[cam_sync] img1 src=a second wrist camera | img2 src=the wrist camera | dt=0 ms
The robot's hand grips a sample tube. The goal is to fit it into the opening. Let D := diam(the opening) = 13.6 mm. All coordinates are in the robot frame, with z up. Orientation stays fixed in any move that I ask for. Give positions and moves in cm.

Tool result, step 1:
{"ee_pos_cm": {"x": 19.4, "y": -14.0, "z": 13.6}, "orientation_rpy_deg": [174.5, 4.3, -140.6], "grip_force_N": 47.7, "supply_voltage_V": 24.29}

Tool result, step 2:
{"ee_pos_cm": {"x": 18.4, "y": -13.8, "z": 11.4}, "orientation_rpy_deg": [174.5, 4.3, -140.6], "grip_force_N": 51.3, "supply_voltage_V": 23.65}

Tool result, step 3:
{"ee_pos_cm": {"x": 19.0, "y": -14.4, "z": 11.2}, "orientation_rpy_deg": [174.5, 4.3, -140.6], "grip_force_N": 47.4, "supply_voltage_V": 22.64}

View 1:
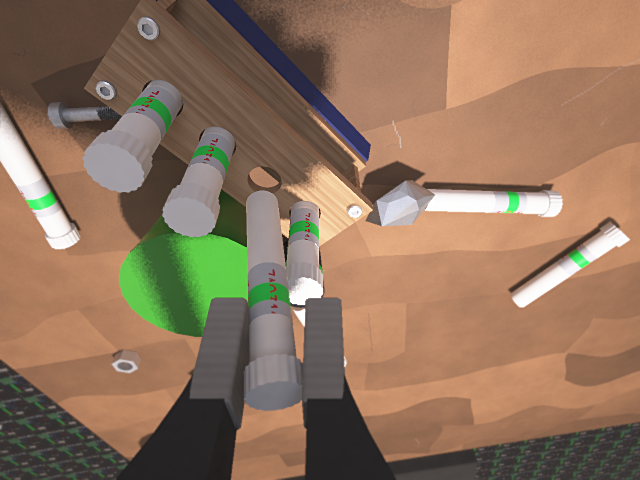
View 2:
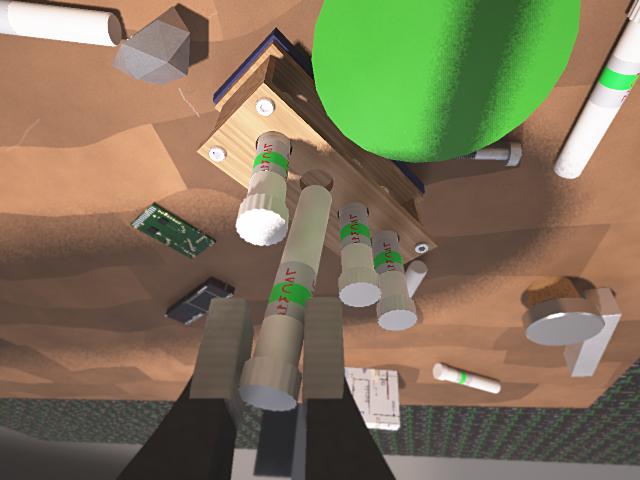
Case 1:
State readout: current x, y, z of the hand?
{"x": 19.0, "y": -14.4, "z": 11.2}
